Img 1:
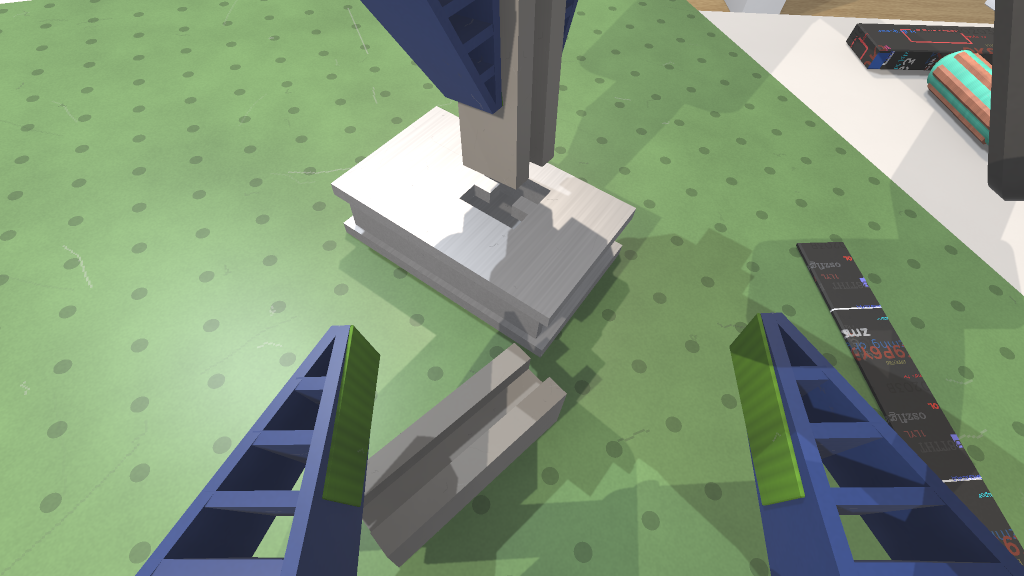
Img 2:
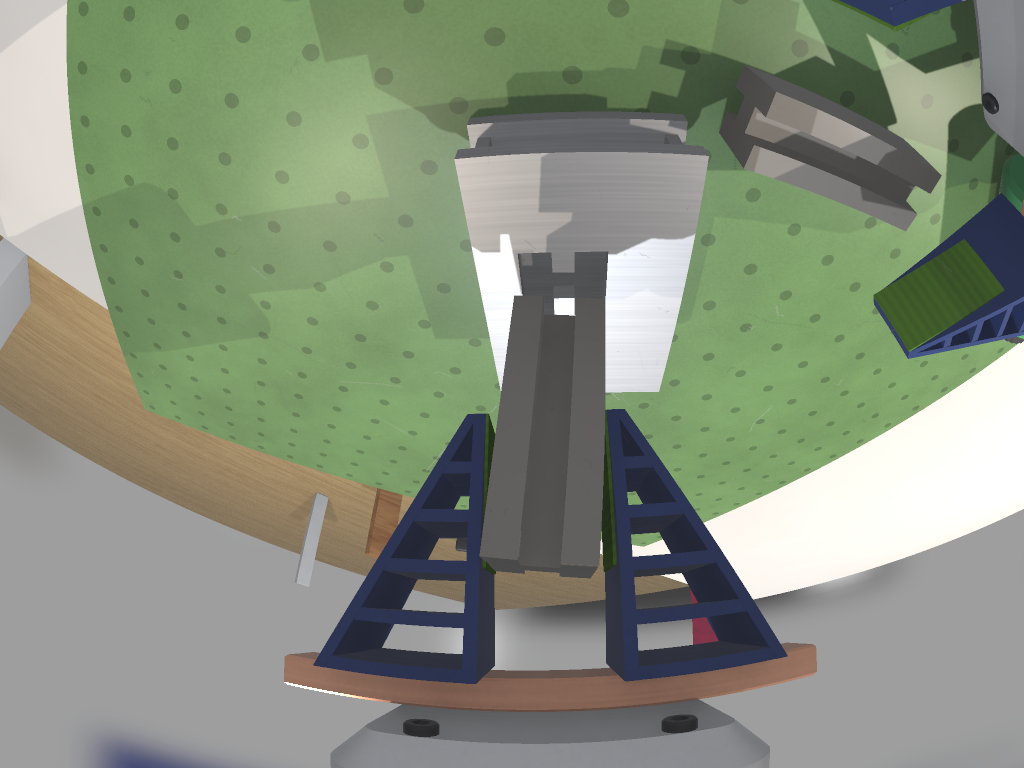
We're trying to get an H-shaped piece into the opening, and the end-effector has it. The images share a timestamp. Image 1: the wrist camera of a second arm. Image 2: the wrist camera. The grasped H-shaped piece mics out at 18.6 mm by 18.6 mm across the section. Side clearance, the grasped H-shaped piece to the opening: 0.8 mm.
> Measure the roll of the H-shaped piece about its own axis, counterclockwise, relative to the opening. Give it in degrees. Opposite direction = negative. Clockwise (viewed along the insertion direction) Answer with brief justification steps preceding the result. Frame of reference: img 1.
Across its tip, its midline runs from [483, 149] to [535, 172]
Matched to the opening, that would run from [482, 150] to [535, 172]
So it's rolled about 1° clockwise
So: -1
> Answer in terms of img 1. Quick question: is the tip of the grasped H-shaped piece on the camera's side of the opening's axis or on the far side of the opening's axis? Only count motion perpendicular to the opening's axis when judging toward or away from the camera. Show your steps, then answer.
Img 1: tip at [508, 161], opening at [505, 194]
Img 2: tip at [559, 324], opening at [563, 285]
Let g be the gap along the axis, d the offset away from img 1's camera, and s the offset to the right in img 1
s ≈ 0.2 mm
In img 1 it looks 9.5 mm out along the axis: 0.71 g + 0.7 d = 9.5
In img 2 it looks -1.1 mm across the axis (right is positive): -0.84 d - 0.54 s = -1.1
Solving: g = 12.2 mm, d = 1.2 mm
So: Far side
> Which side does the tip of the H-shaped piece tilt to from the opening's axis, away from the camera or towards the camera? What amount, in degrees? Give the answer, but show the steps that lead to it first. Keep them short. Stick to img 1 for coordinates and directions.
If it were straight, the H-shaped piece would be seen about 49° from end-on
It's seen about 55° from end-on
Its rear end leans 55 - 49 = 6° away from the camera, so its tip points towards the camera
So: 6° towards
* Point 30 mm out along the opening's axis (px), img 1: [511, 110]
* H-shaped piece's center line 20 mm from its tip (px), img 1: [508, 95]
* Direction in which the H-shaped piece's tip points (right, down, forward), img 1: [-0.01, 0.65, 0.76]
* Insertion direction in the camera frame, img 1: [-0.06, 0.57, 0.82]
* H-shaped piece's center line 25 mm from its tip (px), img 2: [552, 428]
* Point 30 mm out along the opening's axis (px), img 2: [565, 389]
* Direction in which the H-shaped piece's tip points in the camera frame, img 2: [0.11, -0.87, 0.49]
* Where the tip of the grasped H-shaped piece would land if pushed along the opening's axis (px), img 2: [559, 286]
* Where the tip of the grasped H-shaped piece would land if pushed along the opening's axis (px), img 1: [506, 191]
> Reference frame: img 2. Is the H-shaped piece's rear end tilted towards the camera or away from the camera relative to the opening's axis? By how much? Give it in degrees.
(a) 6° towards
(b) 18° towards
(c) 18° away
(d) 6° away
d
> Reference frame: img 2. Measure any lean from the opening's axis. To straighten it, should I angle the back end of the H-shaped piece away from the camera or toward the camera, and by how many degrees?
Toward the camera, 6 degrees
